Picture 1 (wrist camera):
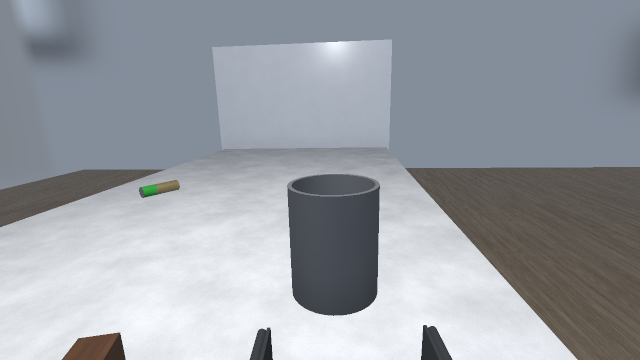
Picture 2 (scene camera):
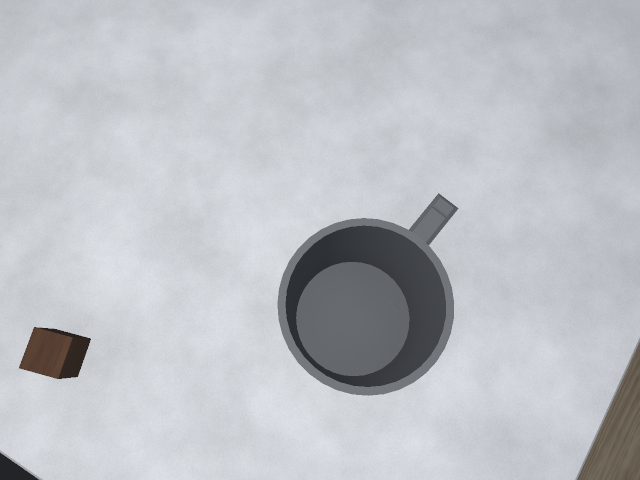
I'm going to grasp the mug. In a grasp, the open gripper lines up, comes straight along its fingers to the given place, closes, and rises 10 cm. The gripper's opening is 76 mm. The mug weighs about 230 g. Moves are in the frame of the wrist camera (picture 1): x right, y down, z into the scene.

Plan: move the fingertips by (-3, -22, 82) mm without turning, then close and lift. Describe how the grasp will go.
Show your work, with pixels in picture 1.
Open fingertips: (284, 261) and (382, 259)
Their height above the table: 45 mm
Way in: clear.
The fingers overlap it by 6 mm from their tips.
They only catch its edge, so the first finger pushes it aside.
Answer: A finger catches its edge, and pushes it aside.
